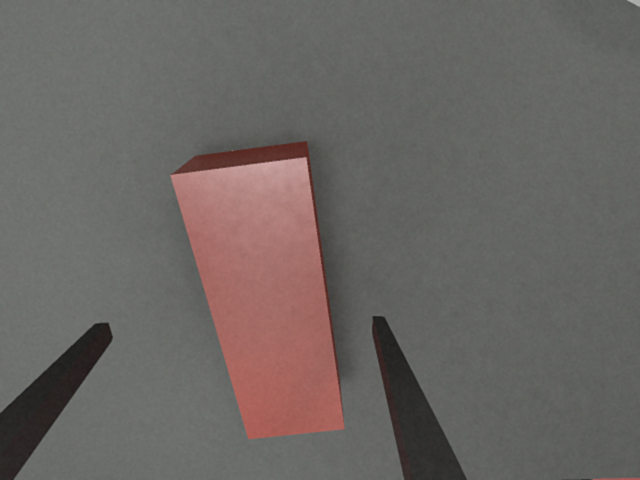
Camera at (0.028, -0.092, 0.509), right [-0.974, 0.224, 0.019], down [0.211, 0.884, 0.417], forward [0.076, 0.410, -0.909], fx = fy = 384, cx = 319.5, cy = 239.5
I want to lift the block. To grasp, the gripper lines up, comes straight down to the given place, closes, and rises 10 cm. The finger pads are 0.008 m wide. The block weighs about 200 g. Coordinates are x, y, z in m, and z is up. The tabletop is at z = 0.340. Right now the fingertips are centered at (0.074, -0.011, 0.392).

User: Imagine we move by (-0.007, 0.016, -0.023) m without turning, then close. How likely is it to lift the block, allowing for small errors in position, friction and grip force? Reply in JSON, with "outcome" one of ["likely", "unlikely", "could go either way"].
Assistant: {"outcome": "likely"}

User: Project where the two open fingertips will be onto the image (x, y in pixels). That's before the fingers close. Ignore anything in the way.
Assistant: (166, 322) and (385, 317)

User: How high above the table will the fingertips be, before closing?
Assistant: 0.029 m
